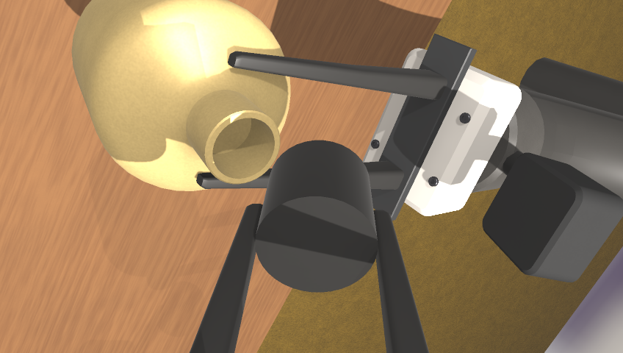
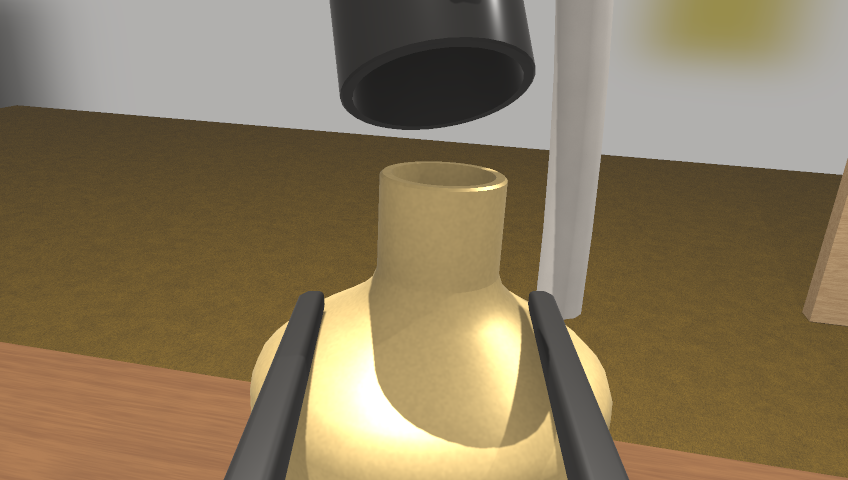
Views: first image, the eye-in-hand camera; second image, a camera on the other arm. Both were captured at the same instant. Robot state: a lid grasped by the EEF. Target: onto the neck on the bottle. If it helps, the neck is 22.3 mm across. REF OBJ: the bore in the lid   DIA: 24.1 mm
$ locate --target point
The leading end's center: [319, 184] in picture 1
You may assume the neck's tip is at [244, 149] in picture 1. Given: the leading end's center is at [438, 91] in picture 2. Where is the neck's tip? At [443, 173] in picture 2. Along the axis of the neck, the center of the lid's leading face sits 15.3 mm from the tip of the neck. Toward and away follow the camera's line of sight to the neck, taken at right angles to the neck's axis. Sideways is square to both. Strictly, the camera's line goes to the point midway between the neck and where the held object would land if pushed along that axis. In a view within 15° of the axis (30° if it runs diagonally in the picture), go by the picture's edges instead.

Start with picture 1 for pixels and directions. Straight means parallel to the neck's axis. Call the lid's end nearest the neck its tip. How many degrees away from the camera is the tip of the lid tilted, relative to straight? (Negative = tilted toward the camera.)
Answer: 21°

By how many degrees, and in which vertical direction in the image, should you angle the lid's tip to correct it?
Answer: 25° down

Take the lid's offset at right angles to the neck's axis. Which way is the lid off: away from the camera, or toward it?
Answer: away
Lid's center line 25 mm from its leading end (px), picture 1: [316, 242]
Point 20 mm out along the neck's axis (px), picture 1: [276, 183]
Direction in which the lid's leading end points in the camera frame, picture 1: [0.04, -0.51, 0.86]
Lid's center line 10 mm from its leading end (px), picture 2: [429, 27]
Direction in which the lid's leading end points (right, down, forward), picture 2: [0.13, 0.97, -0.20]
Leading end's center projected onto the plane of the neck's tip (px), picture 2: [432, 197]
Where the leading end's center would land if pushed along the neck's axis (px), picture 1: [293, 160]
